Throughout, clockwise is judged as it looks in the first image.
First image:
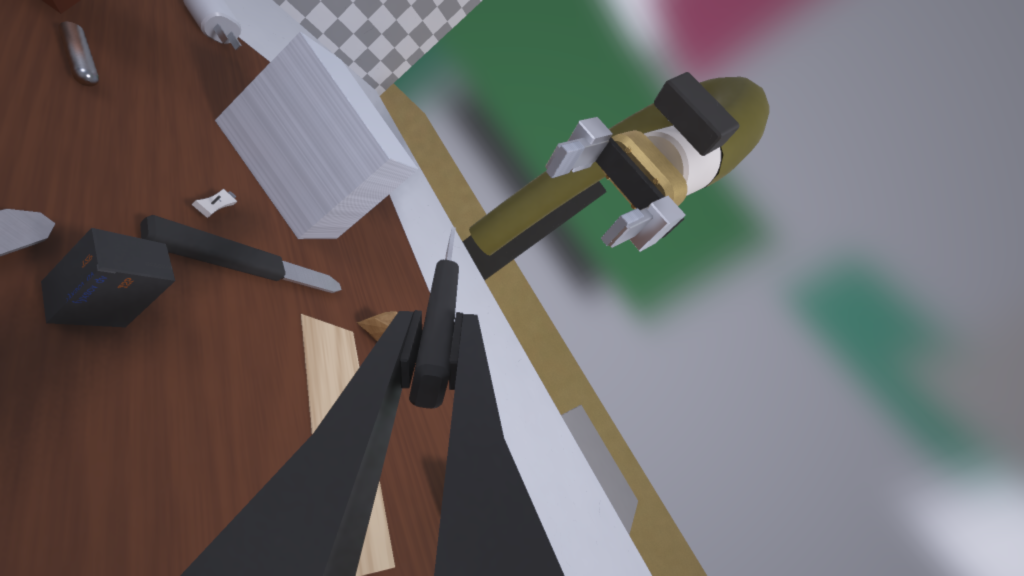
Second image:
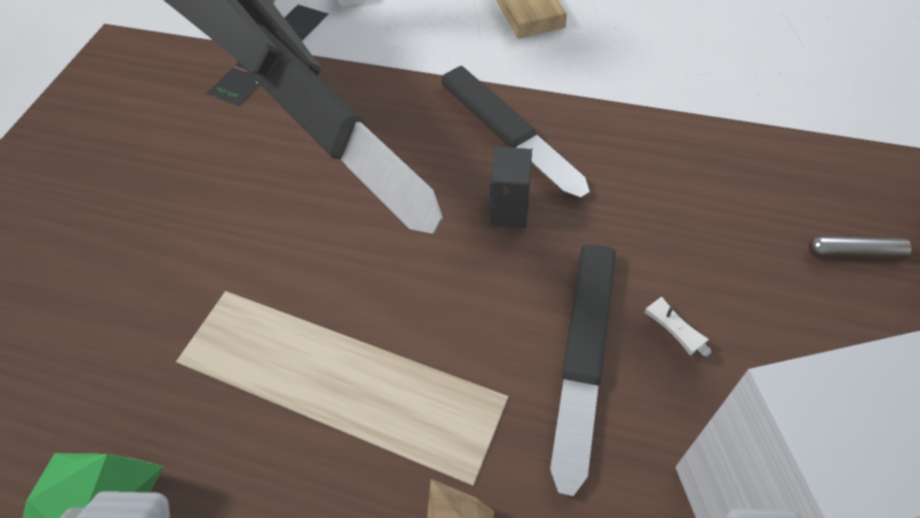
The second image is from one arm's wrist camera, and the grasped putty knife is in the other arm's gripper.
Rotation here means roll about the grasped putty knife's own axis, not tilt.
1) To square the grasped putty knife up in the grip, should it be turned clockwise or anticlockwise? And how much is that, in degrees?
anticlockwise, 11°
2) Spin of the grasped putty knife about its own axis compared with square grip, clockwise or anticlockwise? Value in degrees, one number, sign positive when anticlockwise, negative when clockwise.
-11
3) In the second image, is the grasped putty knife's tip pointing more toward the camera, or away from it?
toward
